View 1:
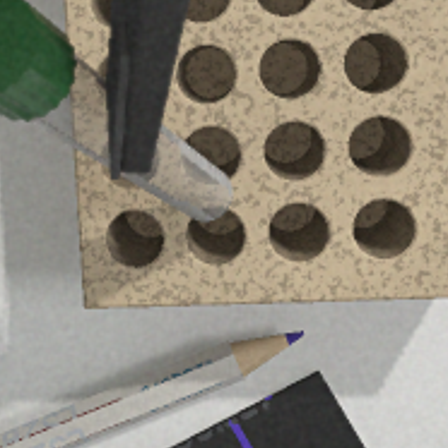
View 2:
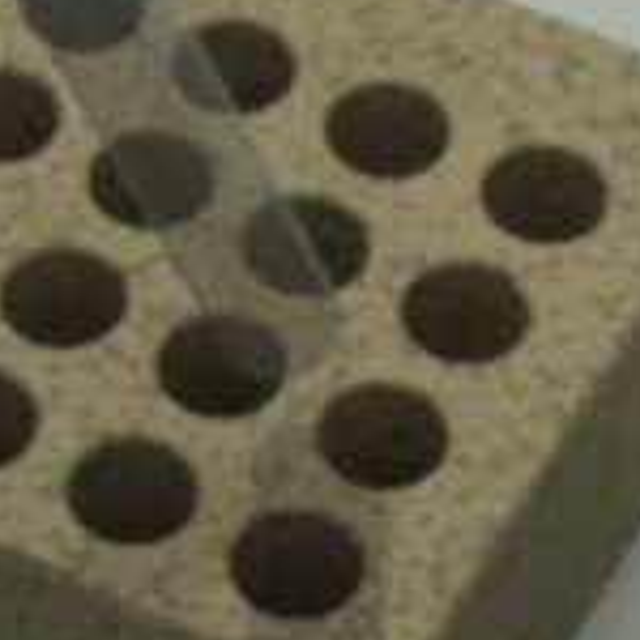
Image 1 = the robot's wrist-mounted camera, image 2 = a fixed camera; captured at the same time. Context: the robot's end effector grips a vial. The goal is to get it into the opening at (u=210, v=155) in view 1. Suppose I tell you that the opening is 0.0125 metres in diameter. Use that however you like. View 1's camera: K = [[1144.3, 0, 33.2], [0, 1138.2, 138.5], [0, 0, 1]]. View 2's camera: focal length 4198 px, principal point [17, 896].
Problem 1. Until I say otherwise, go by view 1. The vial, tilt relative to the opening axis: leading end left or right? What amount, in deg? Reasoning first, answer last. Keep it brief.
Leading end at [206, 195]
50 mm back along its center line: [127, 139]
If it were straight, that would be at [197, 229]
The difference has a component of 72.5 px left
At about 6.17 px/mm, that's 72.5 / 6.17 = 11.8 mm
Its back end leans asin(11.8 / 50) = 14° that way, so its leading end points right
Answer: 14° right
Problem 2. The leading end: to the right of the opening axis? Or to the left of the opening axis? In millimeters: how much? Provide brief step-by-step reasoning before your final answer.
Leading end at [206, 195], opening at [210, 155]
Gap along the axis ≈ 9.6 mm
Pushed straight in, it lands at [208, 189]
Its miss has a component of 2.1 px left
Scale that way ≈ 4.78 px/mm
Offset = 2.1 / 4.78 = 0.4 mm
Answer: 0.4 mm left
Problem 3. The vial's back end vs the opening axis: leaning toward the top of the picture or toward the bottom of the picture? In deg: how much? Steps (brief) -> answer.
Leading end at [206, 195]
50 mm back along its center line: [127, 139]
If it were straight, that would be at [197, 229]
The difference has a component of 86.5 px toward the top of the picture
At about 6.08 px/mm, that's 86.5 / 6.08 = 14.2 mm
Its back end leans asin(14.2 / 50) = 16° that way, so its leading end points toward the bottom of the picture
Answer: 16° up
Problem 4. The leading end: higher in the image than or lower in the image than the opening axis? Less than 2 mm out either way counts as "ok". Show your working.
Leading end at [206, 195], opening at [210, 155]
Gap along the axis ≈ 9.6 mm
Pushed straight in, it lands at [208, 189]
Its miss has a component of 34.2 px toward the bottom of the picture
Scale that way ≈ 4.68 px/mm
Offset = 34.2 / 4.68 = 7.3 mm
Answer: lower
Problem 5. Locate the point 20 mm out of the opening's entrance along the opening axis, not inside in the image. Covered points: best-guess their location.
[207, 163]
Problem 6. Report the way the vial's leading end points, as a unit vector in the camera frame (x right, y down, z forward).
[0.40, 0.23, 0.89]
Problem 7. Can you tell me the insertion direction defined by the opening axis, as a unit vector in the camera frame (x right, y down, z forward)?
[0.18, -0.06, 0.98]
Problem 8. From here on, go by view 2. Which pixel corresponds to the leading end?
[288, 334]
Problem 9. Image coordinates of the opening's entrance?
[221, 364]
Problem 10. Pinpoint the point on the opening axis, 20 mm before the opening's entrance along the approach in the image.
[227, 223]
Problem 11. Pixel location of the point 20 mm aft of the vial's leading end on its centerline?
[214, 205]
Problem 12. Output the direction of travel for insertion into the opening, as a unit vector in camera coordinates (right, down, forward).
[0.01, 0.54, 0.84]
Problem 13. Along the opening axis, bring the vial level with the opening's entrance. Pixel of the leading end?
[283, 400]
